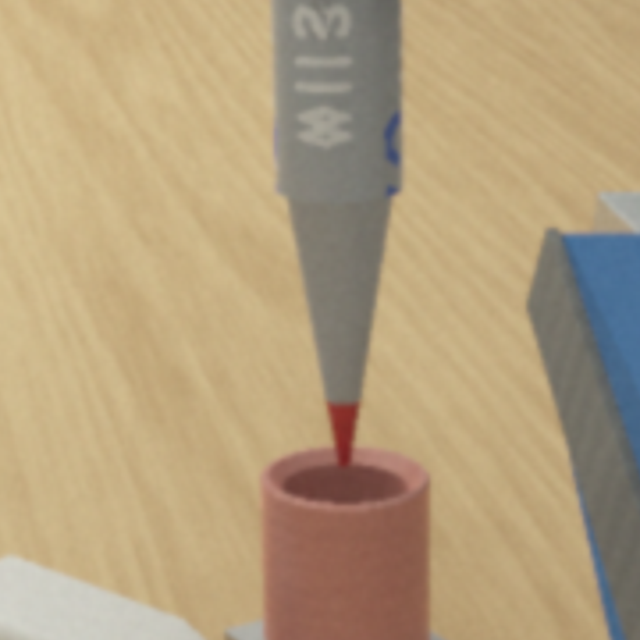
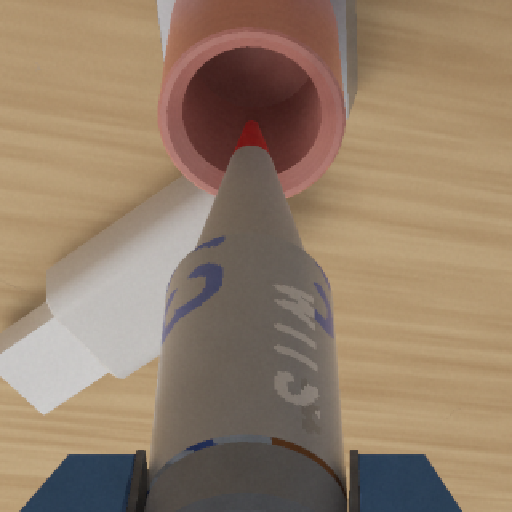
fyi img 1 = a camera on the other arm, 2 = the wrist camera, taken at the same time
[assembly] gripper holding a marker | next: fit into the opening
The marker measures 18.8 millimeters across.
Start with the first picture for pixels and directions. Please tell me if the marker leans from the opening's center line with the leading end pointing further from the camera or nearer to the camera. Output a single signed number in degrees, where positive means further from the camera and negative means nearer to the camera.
0.4

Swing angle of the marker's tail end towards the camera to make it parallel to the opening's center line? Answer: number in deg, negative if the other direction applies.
-0.4

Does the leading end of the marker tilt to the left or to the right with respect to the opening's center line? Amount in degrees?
0.2° right
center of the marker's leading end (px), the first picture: [344, 464]
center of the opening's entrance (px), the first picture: [344, 474]
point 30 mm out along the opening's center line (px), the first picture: [341, 288]
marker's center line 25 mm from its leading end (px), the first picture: [341, 310]
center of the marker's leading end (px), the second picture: [251, 126]
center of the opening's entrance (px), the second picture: [252, 121]
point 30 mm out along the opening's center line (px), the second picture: [249, 232]
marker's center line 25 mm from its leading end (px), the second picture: [250, 219]
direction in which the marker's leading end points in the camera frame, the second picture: [-0.04, -0.67, 0.74]
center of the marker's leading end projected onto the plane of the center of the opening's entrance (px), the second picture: [252, 121]
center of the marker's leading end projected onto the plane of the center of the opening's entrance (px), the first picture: [344, 474]

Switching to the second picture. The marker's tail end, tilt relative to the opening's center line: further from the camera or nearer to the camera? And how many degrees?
0.4° further
